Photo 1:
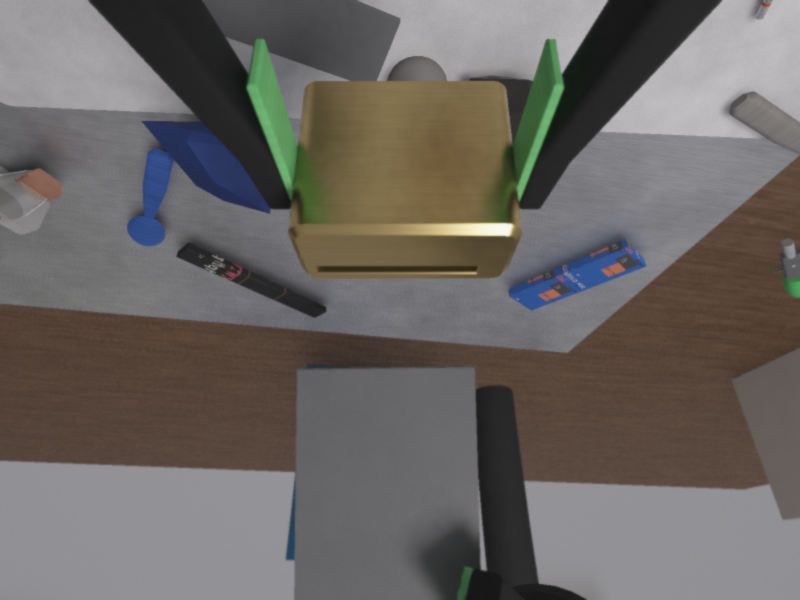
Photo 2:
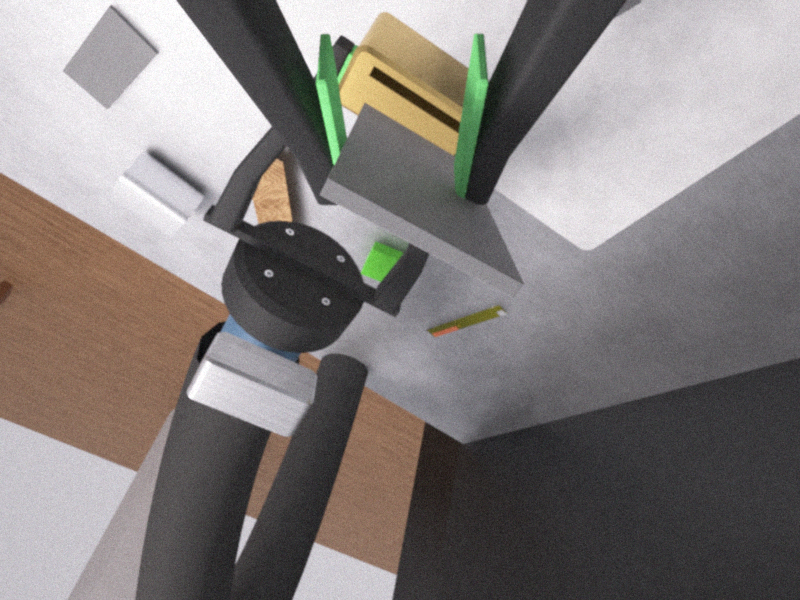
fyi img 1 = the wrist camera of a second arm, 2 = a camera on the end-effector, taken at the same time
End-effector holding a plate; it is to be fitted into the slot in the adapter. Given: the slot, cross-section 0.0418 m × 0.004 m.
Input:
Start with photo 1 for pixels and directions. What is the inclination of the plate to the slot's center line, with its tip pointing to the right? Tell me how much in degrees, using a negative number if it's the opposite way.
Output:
-1.3
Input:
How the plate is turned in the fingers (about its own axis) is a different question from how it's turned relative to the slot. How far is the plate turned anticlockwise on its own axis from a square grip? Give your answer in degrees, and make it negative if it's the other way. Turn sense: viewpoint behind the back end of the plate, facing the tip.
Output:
-30.0
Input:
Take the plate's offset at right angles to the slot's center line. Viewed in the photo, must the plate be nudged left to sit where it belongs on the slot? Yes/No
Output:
No
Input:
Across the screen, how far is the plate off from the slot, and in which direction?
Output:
2.4 mm to the left
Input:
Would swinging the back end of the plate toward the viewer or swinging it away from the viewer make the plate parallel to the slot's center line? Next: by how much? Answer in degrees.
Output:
Toward, 17.0°
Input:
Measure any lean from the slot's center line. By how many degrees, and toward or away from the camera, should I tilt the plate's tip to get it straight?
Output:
17.0 degrees, away from the camera.
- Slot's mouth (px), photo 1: (396, 270)
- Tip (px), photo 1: (386, 367)
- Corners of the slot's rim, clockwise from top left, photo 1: (315, 266), (478, 266), (476, 273), (317, 273)
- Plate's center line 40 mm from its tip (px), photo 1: (387, 545)
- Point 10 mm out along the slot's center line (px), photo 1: (396, 305)
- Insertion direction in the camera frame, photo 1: [0.00, -0.91, 0.41]
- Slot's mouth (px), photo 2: (419, 102)
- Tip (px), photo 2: (415, 138)
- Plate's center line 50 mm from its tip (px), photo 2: (419, 178)
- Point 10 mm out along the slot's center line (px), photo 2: (416, 113)
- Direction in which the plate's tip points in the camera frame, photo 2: [-0.01, -0.48, 0.87]
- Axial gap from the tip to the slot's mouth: 26.3 mm
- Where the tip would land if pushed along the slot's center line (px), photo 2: (423, 107)
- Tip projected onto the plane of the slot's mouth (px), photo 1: (387, 268)
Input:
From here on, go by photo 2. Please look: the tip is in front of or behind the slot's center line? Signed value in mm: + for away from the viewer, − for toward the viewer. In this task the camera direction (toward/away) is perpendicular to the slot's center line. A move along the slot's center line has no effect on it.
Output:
1.5
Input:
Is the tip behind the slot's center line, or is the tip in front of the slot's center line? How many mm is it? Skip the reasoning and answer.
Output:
Behind, 1.5 mm
